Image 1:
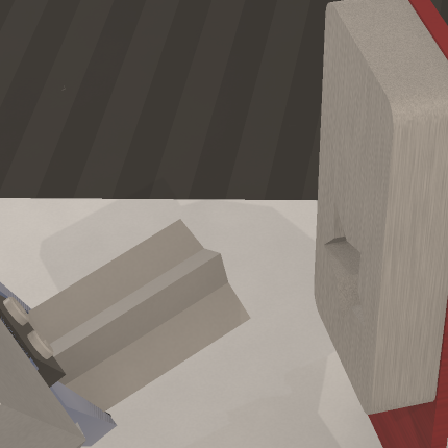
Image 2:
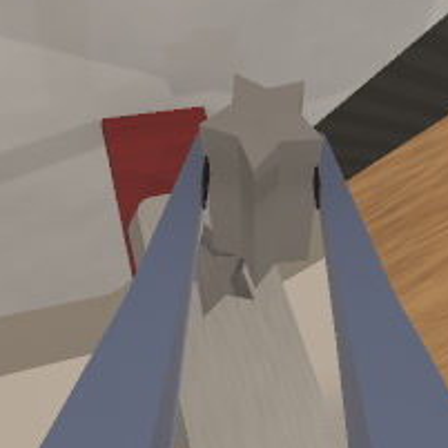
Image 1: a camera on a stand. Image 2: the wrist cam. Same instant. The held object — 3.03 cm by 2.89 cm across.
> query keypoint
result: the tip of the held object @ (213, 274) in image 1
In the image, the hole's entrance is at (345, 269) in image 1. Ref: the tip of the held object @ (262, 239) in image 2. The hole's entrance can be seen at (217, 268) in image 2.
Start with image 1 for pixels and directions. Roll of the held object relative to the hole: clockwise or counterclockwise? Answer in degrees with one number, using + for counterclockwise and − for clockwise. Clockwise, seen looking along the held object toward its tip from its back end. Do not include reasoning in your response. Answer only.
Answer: 6

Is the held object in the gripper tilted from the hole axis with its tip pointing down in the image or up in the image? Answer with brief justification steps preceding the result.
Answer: Tip at (213, 274)
30 mm back along its center line: (111, 338)
If it were straight, that would be at (93, 296)
The difference has a component of 44.0 px down in the image
At about 4.13 px/mm, that's 44.0 / 4.13 = 10.7 mm
Its back end leans asin(10.7 / 30) = 21° that way, so its tip points up in the image
Answer: up

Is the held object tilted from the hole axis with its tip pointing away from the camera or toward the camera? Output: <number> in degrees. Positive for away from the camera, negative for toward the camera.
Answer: 6

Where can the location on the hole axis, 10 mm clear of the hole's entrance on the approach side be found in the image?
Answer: (306, 276)

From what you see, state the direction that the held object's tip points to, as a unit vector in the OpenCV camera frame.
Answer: [0.81, -0.52, 0.26]

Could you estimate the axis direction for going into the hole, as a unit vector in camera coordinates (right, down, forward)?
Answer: [0.96, -0.18, 0.20]

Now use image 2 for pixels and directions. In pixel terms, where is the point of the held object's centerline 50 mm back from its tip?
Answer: (262, 149)

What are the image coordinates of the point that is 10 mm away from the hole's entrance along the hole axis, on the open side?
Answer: (226, 258)

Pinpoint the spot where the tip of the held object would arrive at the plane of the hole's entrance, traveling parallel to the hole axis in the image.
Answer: (229, 273)

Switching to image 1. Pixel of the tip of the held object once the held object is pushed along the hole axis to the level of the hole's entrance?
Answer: (340, 251)

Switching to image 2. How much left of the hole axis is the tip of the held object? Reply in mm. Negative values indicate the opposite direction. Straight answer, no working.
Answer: -4.7

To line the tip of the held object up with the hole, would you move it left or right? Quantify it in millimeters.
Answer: left, 4.7 mm
